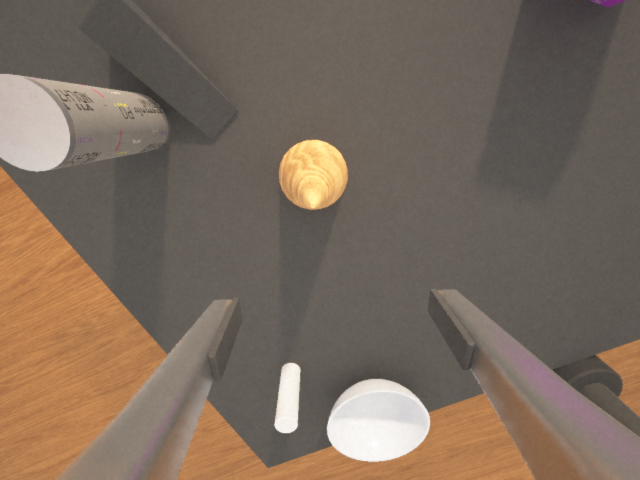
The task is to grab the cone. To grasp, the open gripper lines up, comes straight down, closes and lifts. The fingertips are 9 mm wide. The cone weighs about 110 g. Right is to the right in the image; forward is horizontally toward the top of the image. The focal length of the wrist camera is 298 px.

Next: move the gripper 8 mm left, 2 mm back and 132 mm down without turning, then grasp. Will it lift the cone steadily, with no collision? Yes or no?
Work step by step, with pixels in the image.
Open fingertips: [271, 205] and [353, 202]
Their height above the table: 109 mm
Way in: clear.
The fingers overlap it by 10 mm from their tips.
Width at the pads: 8 mm
Once gripped, the pads press on it about 15° from head-on.
Weight: about 110 g
Center of mass: [313, 181], 0 mm horizontally from the middle of where it's gripped
The pads can hold that.
Answer: Yes

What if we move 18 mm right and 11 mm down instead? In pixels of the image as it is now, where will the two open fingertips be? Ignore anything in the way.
[299, 290] and [468, 282]

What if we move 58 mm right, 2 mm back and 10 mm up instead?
[427, 329] and [628, 320]

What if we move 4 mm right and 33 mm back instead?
[260, 383] and [426, 376]

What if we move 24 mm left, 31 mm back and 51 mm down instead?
[223, 300] and [340, 295]

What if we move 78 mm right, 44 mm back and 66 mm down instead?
[406, 303] and [509, 298]

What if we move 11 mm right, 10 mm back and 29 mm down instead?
[285, 288] and [427, 282]

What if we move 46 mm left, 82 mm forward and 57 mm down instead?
[137, 50] and [291, 44]

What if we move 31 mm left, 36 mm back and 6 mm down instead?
[174, 378] and [332, 371]
